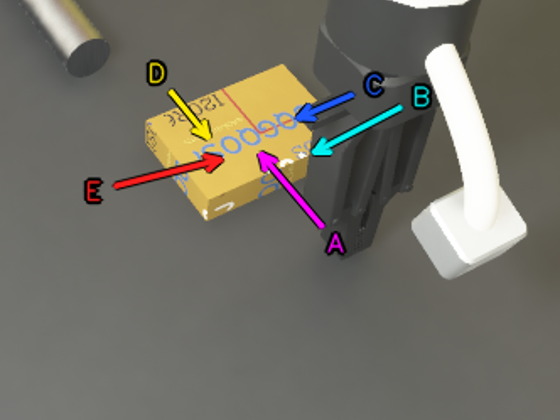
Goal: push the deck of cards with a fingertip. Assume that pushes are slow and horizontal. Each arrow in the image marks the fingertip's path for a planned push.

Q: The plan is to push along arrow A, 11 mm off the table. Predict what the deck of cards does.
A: It slides along with almost no turn.
